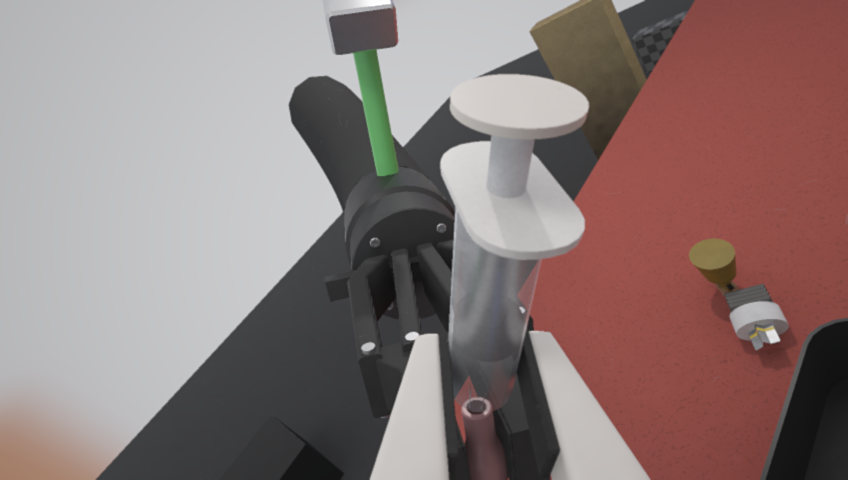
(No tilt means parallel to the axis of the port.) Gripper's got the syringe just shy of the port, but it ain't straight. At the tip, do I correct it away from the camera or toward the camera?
Toward
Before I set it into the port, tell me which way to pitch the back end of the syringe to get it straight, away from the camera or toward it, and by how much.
Away from the camera by 18°
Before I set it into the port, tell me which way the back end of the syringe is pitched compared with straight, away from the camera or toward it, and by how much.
Toward the camera by 18°
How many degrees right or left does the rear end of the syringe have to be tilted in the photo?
9° left.
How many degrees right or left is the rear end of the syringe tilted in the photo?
9° right.
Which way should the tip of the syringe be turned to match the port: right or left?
Right
